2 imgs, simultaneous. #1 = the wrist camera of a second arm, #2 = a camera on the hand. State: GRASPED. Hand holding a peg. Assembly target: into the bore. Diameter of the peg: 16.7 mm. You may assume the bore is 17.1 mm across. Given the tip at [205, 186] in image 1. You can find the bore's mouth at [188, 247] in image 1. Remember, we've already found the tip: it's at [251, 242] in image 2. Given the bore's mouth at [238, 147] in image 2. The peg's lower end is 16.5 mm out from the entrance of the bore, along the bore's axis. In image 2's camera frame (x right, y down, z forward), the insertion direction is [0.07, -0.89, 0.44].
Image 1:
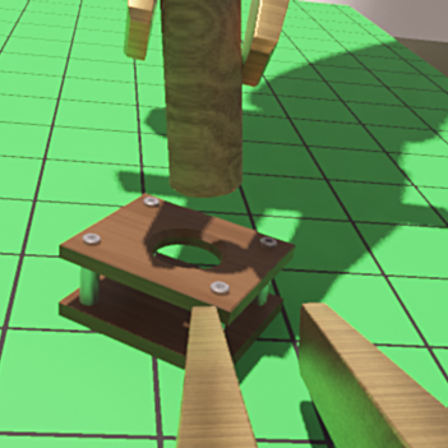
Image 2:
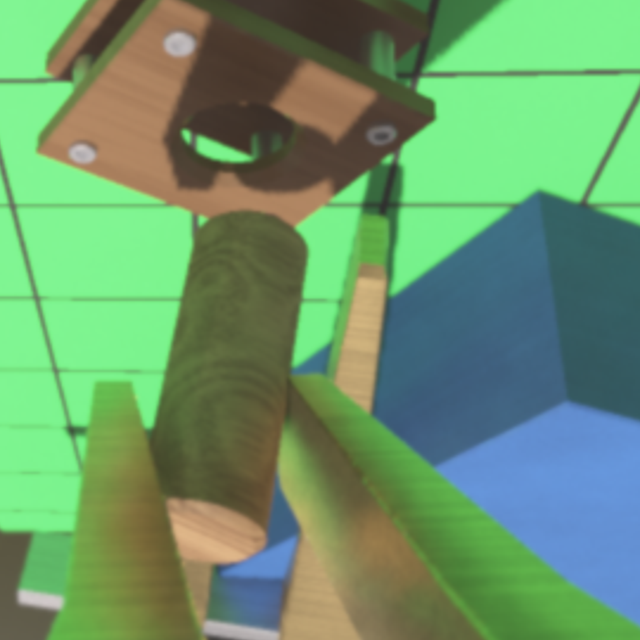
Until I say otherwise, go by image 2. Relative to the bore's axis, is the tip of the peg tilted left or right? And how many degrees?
right, 8°
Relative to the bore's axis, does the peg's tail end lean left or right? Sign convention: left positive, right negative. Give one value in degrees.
8
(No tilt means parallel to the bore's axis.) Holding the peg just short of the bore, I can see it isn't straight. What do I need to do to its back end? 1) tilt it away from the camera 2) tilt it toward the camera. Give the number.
1
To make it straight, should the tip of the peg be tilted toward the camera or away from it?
The tip should be tilted 5° toward the camera.
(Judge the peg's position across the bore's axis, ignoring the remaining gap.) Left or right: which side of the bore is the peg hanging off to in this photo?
right
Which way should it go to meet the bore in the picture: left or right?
Left
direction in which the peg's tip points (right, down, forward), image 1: [0.05, 0.87, 0.49]
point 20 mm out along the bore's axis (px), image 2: [237, 260]
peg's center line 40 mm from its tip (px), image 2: [206, 490]
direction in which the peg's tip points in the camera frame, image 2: [0.22, -0.84, 0.49]
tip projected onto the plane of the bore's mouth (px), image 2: [251, 150]
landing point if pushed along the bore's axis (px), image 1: [197, 249]
